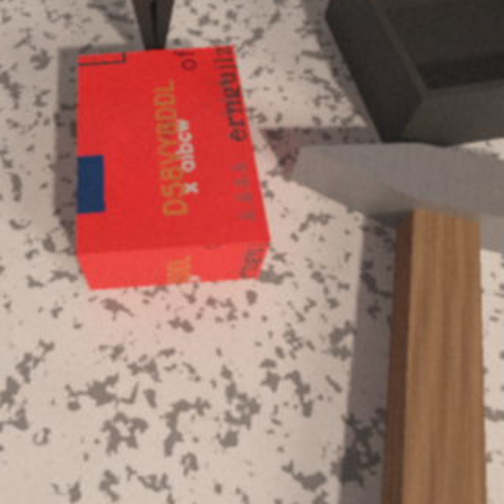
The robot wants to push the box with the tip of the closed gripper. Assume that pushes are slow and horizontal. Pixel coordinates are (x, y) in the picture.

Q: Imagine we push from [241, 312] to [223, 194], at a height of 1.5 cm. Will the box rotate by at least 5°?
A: Yes.
